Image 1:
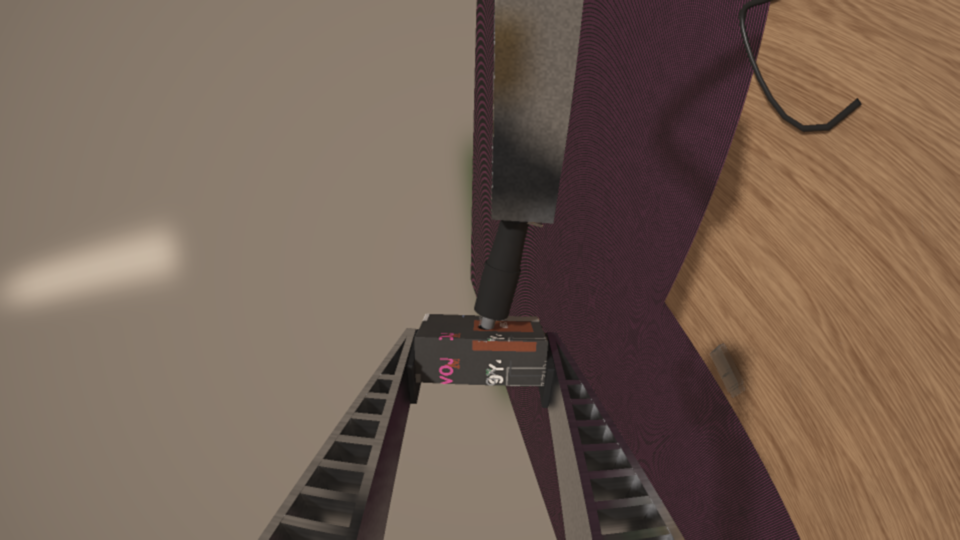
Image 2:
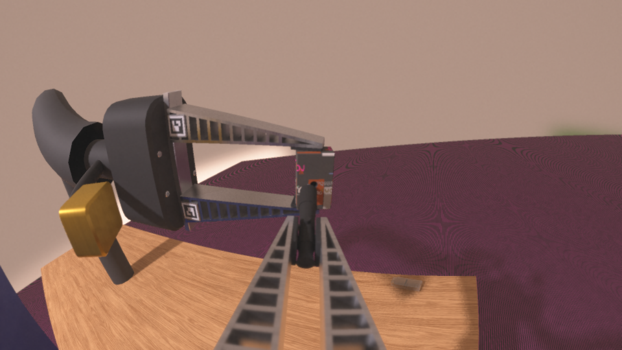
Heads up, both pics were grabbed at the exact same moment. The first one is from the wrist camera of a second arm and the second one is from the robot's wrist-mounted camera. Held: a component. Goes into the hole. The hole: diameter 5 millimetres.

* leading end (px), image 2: [308, 186]
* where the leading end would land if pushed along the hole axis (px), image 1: [487, 330]
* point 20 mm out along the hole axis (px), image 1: [487, 269]
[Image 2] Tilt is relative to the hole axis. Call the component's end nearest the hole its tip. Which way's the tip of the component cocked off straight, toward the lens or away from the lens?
Toward
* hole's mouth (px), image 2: [313, 184]
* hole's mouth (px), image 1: [485, 327]
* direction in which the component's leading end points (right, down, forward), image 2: [0.02, -0.58, 0.81]
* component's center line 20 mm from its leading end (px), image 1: [502, 269]
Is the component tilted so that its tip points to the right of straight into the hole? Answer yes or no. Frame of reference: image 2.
yes
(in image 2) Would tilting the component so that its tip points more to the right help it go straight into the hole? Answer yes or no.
no
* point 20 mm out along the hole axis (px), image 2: [317, 198]
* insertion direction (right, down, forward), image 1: [-0.03, 0.98, 0.21]
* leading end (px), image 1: [487, 326]
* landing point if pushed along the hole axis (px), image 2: [308, 185]
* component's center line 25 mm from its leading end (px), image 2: [307, 212]
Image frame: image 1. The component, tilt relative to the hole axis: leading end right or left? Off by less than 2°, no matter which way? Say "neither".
left
